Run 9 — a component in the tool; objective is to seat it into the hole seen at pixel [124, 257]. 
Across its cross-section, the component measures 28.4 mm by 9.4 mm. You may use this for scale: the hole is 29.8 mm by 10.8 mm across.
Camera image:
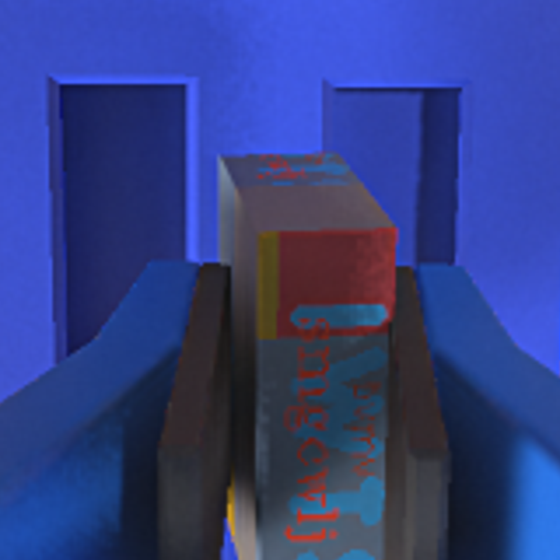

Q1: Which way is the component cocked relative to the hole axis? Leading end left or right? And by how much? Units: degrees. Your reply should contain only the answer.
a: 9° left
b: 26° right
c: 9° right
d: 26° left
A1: a
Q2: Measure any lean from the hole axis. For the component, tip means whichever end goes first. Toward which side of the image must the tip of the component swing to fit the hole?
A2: Right
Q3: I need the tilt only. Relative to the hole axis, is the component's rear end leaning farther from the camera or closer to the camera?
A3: closer
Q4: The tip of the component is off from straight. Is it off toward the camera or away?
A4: away
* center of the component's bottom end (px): (276, 324)
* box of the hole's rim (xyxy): [57, 85, 187, 419]
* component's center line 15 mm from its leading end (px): (306, 391)
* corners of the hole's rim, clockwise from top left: (57, 85), (186, 87), (187, 419), (66, 417)
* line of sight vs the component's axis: 21°
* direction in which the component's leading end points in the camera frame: [-0.13, -0.28, 0.95]
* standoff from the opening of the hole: 10 mm
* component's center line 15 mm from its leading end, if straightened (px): (272, 392)
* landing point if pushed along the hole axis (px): (279, 287)
